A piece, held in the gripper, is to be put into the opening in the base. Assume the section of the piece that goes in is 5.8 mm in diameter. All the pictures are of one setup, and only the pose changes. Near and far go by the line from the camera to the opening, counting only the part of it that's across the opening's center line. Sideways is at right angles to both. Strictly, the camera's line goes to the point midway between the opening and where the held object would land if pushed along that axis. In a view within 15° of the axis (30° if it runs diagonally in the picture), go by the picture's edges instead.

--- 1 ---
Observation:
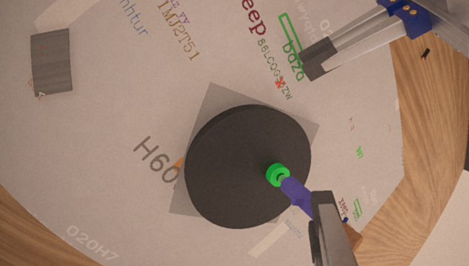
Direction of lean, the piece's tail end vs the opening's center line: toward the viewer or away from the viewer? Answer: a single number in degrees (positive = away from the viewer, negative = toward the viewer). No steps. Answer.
0
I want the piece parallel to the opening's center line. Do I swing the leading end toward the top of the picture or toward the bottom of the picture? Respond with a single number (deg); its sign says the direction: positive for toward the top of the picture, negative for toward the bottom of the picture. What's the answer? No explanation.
0
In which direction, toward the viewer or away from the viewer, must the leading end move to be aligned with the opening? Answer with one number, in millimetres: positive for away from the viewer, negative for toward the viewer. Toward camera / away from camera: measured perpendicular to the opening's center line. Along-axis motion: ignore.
0.0
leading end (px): [281, 178]
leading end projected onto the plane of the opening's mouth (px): [280, 177]
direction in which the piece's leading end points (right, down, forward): [-0.49, -0.25, 0.83]

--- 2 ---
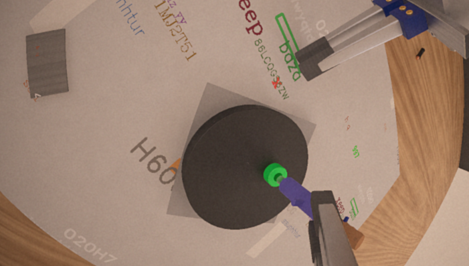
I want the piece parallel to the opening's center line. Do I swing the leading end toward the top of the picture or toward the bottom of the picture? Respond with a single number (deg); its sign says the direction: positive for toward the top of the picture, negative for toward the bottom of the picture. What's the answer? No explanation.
1
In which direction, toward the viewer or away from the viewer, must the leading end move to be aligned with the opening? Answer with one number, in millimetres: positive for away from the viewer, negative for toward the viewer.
-0.3
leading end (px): [280, 179]
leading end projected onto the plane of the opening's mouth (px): [278, 177]
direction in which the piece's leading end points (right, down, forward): [-0.52, -0.24, 0.82]

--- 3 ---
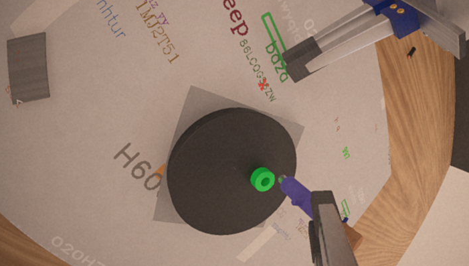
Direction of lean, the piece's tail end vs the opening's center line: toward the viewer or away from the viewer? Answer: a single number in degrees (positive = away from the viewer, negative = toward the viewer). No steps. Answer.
-3
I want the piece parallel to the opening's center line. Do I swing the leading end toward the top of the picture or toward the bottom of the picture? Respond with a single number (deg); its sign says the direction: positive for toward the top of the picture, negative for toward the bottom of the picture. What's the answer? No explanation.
-3
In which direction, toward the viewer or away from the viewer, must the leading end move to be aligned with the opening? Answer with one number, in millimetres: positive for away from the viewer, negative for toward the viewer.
-6.4
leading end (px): [281, 178]
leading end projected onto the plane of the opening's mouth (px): [279, 176]
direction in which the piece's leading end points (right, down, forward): [-0.49, -0.25, 0.83]

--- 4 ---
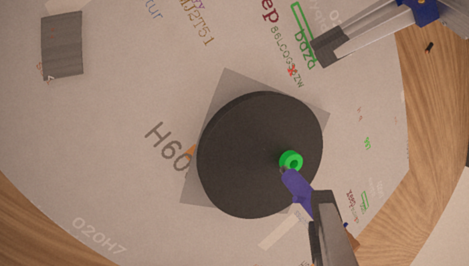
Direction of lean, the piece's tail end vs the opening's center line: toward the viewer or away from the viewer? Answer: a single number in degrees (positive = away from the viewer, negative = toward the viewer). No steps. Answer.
7
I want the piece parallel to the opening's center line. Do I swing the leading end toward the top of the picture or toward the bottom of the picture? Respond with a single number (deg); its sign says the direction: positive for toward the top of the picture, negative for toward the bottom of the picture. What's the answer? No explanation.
-8
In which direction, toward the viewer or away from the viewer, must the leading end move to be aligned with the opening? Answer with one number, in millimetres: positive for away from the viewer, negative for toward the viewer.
5.5
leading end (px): [283, 168]
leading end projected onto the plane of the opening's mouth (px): [282, 168]
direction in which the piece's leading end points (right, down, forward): [-0.47, -0.42, 0.78]

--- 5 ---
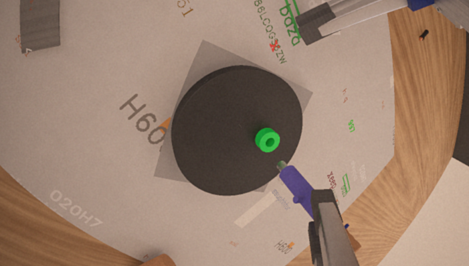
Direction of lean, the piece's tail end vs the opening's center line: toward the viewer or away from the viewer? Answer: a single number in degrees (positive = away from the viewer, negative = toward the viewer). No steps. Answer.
8
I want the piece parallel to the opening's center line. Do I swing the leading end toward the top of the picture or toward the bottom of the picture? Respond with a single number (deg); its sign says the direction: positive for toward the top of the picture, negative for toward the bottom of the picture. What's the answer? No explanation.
-5
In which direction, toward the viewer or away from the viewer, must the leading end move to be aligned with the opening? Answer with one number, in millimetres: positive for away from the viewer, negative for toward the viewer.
-8.1
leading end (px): [280, 164]
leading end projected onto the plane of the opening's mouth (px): [271, 154]
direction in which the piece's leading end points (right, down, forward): [-0.51, -0.50, 0.69]

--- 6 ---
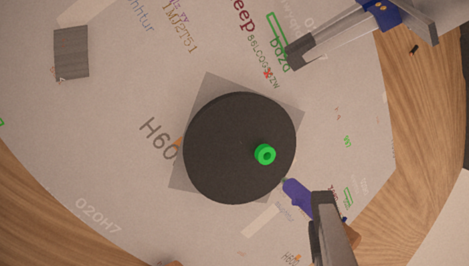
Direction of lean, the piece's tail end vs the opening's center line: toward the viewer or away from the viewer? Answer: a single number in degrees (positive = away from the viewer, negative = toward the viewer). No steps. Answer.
-4
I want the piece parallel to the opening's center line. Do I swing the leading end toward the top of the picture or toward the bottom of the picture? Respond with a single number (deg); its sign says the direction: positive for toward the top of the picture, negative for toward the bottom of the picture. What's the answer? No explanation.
0
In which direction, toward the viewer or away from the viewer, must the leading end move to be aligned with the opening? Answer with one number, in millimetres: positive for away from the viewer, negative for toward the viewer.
-4.7
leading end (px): [284, 180]
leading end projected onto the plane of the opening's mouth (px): [266, 164]
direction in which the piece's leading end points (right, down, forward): [-0.45, -0.21, 0.87]

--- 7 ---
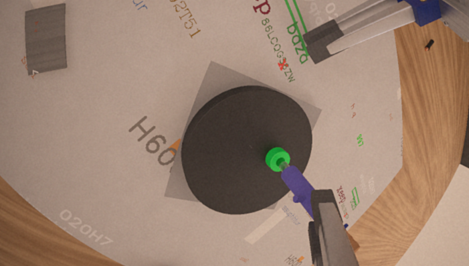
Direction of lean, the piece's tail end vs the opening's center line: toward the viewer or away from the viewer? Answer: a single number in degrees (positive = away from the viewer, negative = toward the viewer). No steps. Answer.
8
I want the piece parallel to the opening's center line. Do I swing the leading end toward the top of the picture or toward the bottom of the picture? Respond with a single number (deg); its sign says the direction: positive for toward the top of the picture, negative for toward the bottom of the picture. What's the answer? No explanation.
-7
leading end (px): [282, 164]
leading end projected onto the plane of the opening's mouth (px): [280, 162]
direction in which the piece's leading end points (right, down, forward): [-0.48, -0.48, 0.73]
